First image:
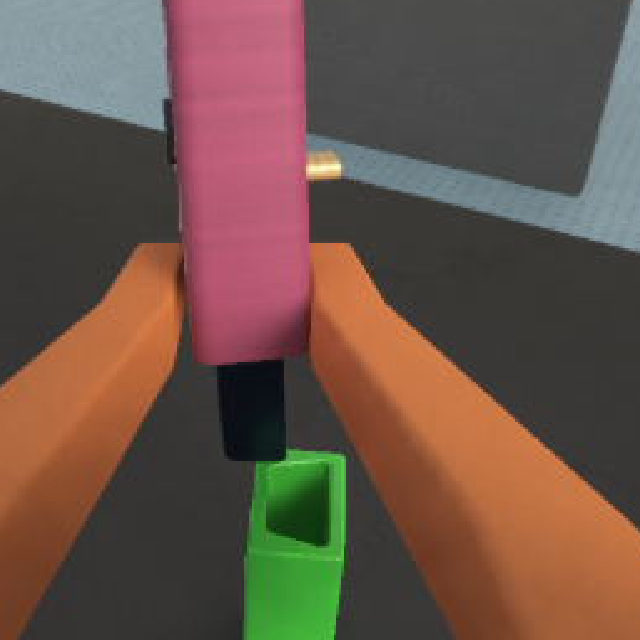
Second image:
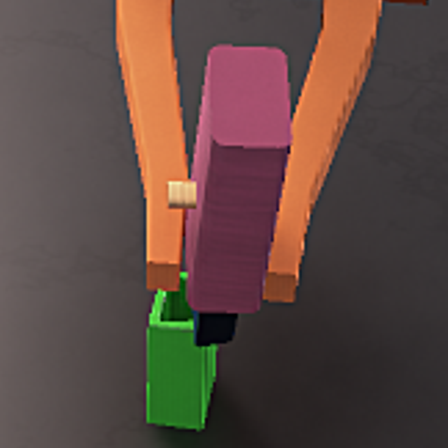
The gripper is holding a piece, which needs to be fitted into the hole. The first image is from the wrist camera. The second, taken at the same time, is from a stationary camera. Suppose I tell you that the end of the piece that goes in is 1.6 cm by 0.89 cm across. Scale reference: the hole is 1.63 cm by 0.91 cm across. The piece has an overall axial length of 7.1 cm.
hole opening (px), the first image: x=298, y=498
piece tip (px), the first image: x=251, y=436
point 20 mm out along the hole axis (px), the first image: x=307, y=391
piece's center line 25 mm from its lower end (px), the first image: x=242, y=284
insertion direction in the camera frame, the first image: [-0.03, 0.84, 0.54]
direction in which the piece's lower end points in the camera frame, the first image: [0.05, 0.92, 0.38]
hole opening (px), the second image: x=184, y=299
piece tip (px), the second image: x=212, y=320
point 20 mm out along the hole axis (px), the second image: x=187, y=230
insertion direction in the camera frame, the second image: [0.01, 0.75, 0.66]
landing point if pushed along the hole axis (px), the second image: x=212, y=330
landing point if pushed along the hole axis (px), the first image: x=250, y=449
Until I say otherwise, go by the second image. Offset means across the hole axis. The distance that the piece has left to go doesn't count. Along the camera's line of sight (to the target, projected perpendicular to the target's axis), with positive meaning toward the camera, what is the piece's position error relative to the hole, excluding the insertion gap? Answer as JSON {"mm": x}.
{"mm": 10.1}
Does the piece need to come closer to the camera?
No.
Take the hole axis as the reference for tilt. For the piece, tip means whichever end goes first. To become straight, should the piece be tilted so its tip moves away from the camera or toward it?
It should be tilted so its tip moves toward the camera.
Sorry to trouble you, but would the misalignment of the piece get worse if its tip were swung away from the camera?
Yes
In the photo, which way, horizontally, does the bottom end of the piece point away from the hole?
Left
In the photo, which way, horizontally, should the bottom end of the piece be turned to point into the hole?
Right
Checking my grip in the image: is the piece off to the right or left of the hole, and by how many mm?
Right, 6.4 mm
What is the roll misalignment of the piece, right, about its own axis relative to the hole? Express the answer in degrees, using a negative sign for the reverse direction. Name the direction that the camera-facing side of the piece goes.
11.5
